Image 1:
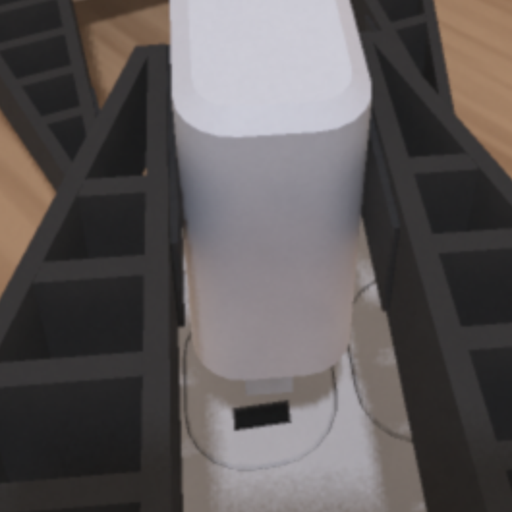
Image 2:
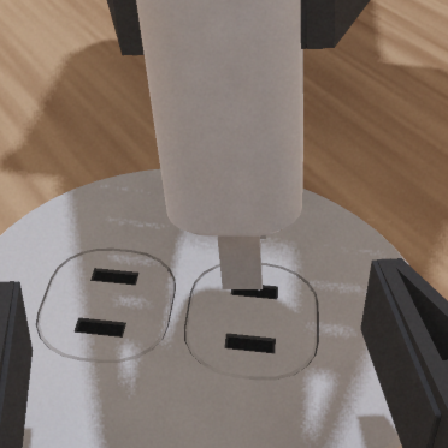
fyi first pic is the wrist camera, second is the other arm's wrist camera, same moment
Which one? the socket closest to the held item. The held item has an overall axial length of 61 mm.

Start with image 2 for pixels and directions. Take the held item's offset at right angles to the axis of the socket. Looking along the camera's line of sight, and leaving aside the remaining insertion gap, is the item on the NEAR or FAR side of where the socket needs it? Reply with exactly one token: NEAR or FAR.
FAR
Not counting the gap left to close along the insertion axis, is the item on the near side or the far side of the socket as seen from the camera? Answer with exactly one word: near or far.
far
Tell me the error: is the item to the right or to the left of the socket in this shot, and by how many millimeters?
To the left, 2 millimeters
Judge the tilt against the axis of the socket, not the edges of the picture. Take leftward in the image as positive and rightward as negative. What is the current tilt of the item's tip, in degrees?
-7°
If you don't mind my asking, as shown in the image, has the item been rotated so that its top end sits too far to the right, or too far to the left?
Its top end sits 7° too far to the left.
